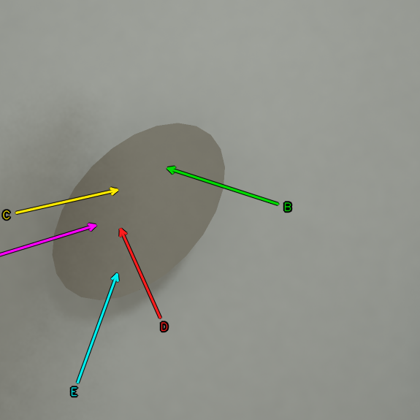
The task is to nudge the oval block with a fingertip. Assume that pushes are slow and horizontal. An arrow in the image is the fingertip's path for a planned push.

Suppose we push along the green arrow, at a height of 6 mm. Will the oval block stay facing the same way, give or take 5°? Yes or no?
No

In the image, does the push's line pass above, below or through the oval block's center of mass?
Above it

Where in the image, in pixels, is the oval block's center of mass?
(139, 211)

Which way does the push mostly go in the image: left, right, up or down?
left

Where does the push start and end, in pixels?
From (277, 203) to (168, 168)
